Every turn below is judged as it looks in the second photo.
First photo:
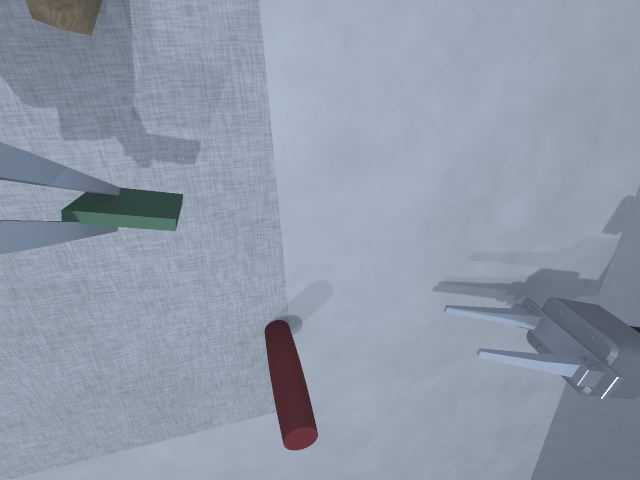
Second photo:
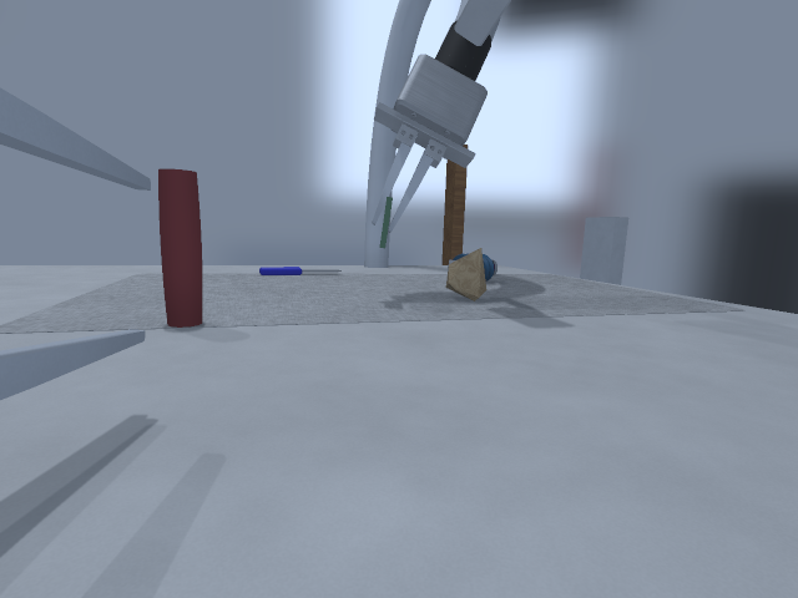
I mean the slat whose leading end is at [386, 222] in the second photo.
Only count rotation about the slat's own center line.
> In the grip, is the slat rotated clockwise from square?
no

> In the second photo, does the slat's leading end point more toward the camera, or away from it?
toward
